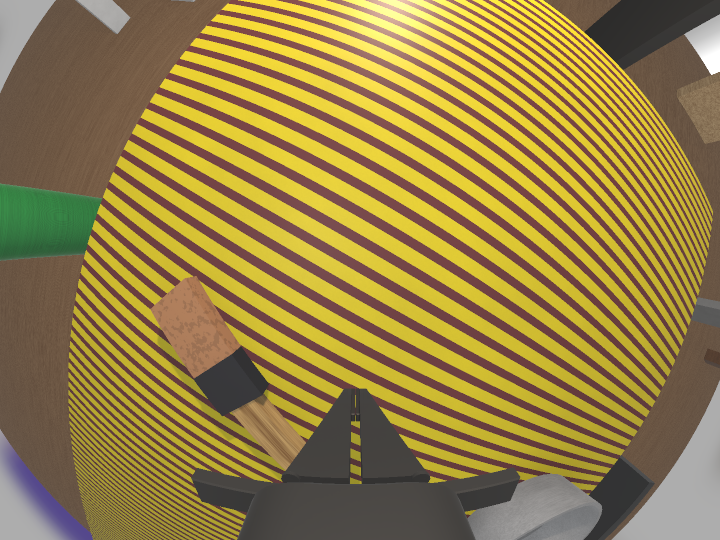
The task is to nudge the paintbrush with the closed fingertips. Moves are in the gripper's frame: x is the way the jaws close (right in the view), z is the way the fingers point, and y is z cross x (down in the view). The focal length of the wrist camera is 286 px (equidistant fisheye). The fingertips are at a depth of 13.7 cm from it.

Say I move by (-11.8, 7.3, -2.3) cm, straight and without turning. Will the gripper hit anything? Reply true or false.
false

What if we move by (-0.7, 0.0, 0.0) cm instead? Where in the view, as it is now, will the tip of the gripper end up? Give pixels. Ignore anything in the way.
(341, 391)
